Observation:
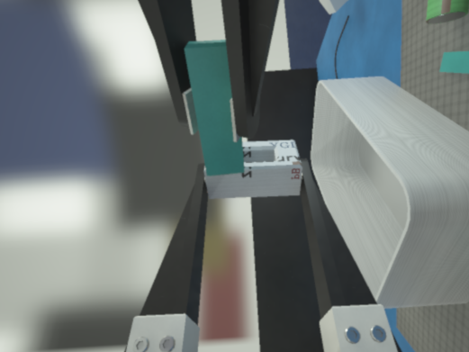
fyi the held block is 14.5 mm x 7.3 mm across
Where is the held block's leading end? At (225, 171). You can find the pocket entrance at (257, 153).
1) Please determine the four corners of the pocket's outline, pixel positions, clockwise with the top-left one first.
(239, 148), (274, 147), (276, 159), (238, 160)
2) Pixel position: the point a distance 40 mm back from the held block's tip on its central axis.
(212, 61)
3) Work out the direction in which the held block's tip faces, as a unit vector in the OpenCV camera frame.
[0.03, 0.81, 0.58]
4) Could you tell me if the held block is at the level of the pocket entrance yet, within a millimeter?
no
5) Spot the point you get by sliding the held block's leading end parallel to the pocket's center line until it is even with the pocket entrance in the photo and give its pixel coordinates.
(228, 190)
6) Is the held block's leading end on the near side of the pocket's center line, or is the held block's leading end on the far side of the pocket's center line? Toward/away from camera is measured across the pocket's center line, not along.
near side
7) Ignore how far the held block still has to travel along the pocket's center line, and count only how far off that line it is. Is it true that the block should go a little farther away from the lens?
Yes
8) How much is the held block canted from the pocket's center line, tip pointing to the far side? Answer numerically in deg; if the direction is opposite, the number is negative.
-3.7
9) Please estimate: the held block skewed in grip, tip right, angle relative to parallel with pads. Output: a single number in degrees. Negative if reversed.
+2.3
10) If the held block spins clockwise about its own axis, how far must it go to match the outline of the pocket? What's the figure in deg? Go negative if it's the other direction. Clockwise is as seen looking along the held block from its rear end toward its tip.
+5.5
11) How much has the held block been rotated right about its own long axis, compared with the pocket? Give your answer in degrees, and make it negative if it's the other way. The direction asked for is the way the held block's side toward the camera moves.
+5.5
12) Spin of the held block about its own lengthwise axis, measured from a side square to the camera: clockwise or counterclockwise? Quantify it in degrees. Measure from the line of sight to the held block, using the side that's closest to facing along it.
clockwise, 2.0°
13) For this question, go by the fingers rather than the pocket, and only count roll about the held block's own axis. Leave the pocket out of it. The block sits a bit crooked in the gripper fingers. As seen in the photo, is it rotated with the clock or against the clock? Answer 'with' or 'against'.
against
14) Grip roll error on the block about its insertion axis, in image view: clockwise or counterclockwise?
counterclockwise
